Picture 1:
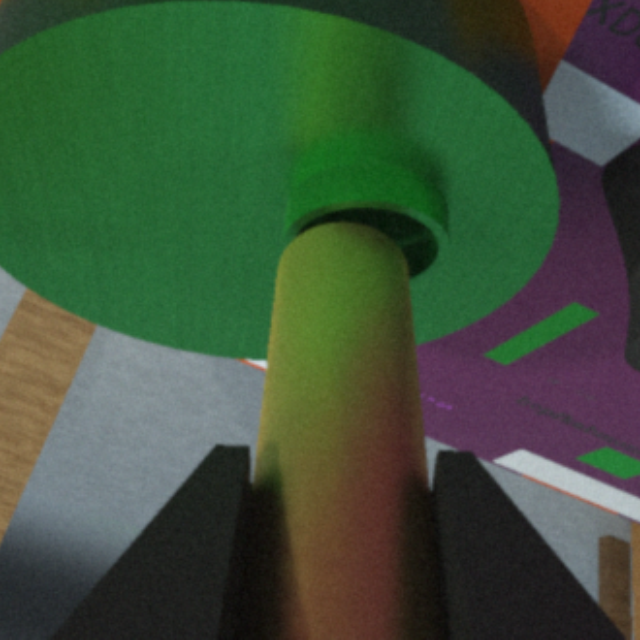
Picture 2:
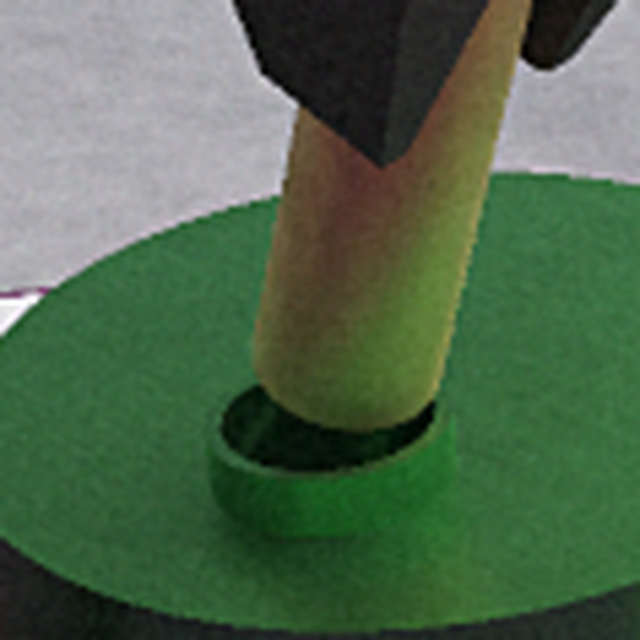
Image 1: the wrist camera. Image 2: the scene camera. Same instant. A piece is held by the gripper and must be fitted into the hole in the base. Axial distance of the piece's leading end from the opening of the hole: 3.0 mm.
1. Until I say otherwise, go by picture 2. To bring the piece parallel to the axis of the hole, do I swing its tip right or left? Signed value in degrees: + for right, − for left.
13
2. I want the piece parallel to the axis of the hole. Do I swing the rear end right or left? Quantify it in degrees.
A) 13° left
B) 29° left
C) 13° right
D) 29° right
A
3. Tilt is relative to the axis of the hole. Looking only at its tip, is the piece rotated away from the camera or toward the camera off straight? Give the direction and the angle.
Away from the camera, 16°
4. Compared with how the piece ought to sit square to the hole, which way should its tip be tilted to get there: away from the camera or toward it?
Toward it
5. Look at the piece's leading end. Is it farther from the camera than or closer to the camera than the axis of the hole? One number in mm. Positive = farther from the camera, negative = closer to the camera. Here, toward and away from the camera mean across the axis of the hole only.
3.1
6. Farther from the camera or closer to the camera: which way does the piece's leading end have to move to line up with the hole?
Closer
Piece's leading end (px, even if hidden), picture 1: (343, 268)
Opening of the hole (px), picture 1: (366, 249)
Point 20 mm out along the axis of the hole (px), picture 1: (363, 366)
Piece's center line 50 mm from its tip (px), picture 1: (340, 561)
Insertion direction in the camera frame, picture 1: [0.03, -0.79, 0.61]
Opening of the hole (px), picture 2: (328, 416)
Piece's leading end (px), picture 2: (342, 375)
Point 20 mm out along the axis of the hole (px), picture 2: (311, 246)
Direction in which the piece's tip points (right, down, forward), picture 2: [-0.11, 0.58, 0.81]
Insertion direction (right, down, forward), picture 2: [0.12, 0.78, 0.62]
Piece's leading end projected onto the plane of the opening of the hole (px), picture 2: (345, 400)
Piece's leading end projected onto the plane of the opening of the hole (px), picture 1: (343, 251)
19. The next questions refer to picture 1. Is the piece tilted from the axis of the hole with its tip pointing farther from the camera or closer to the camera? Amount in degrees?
Farther, 20°
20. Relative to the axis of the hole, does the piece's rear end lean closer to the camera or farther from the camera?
Closer
